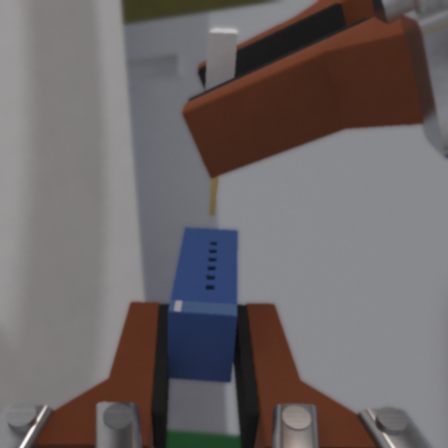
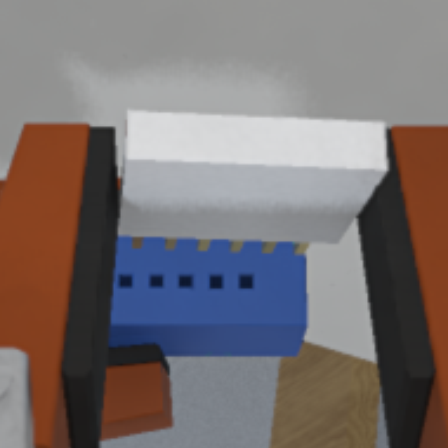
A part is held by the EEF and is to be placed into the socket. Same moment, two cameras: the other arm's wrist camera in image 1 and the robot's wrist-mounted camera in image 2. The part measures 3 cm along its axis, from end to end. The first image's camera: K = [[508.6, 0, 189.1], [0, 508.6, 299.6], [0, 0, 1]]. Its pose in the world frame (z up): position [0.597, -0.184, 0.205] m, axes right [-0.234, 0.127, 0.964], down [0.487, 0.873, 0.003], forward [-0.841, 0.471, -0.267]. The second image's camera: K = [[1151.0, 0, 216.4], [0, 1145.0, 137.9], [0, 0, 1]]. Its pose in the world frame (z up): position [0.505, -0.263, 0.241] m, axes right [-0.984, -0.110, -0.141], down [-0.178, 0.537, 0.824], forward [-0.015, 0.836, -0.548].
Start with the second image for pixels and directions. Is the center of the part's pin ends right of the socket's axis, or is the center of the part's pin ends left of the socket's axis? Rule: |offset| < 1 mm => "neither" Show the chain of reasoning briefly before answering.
Tip at [218, 247], socket at [170, 280]
Gap along the axis ≈ 11.4 mm
Pushed straight in, it lands at [216, 277]
Its miss has a component of 46.0 px right
Scale that way ≈ 8.59 px/mm
Offset = 46.0 / 8.59 = 5.4 mm
Final answer: Right
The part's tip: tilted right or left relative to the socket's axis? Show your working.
Tip at [218, 247]
20 mm back along its center line: [242, 180]
If it were straight, that would be at [221, 178]
The difference has a component of 21.2 px right
At about 10.92 px/mm, that's 21.2 / 10.92 = 1.9 mm
Its tail end leans asin(1.9 / 20) = 5° that way, so its tip points left
Final answer: Left
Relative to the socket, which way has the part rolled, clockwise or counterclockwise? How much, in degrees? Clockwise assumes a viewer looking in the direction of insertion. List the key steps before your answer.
Across its tip, its midline runs from [131, 244] to [303, 250]
Matched to the socket, that would run from [131, 244] to [303, 250]
So it's rolled about 0°
Final answer: 0 degrees
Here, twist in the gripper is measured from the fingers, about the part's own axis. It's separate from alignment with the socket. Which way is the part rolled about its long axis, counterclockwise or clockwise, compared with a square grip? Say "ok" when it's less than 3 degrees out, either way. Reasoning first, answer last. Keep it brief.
Across its tip, its midline runs from [131, 244] to [303, 250]
Square in the fingers, that would run from [131, 244] to [303, 250]
So it's rolled about 0°
Final answer: ok
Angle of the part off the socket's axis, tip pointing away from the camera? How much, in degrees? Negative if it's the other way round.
1
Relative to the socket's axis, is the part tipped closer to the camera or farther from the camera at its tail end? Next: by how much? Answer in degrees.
Closer, 1 degree
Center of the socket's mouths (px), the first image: [212, 263]
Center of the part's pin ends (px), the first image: [213, 200]
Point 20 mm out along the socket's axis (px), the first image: [217, 167]
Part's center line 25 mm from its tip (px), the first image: [222, 61]
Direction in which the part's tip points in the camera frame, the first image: [-0.04, 0.87, 0.48]
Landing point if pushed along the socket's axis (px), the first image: [211, 250]
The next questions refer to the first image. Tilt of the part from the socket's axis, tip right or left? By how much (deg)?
Left, 1 degree
